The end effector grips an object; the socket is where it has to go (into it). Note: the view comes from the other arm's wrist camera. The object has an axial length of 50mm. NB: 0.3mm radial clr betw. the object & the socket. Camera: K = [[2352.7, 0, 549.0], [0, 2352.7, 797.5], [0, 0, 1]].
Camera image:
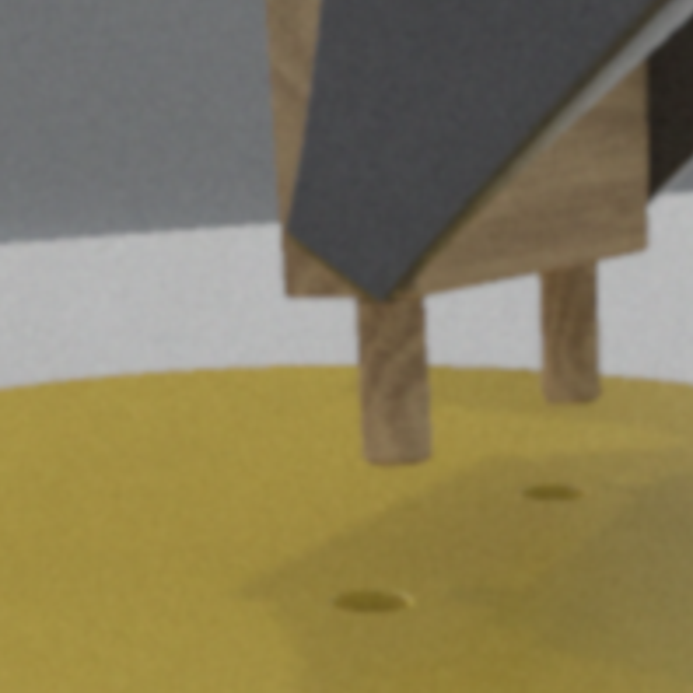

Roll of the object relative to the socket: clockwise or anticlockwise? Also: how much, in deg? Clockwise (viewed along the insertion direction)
Anticlockwise, 0.5°

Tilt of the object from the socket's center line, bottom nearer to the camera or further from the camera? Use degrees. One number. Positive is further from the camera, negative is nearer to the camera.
-5.2

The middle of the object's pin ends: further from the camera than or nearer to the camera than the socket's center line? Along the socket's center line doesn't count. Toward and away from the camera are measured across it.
Further

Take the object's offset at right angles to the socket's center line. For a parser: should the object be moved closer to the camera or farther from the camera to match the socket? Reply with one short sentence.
It should be moved closer to the camera.

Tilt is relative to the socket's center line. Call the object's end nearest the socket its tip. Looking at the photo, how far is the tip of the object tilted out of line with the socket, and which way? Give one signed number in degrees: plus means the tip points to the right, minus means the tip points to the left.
3.2°

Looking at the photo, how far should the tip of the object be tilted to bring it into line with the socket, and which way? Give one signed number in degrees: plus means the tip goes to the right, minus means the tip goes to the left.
-3.2°

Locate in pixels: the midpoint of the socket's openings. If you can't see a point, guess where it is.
[469, 541]

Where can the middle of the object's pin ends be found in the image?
[492, 429]

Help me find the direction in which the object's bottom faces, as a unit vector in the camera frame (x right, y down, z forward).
[0.03, 0.96, 0.28]

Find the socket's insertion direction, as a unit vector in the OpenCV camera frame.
[-0.03, 0.93, 0.37]

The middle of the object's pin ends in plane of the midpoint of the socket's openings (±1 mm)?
No

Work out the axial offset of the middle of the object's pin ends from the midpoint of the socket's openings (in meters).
0.0095 m

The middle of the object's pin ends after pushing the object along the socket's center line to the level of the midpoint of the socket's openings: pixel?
[490, 527]

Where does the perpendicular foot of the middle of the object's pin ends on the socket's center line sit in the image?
[471, 442]

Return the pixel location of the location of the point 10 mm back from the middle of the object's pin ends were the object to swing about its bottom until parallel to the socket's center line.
[494, 323]
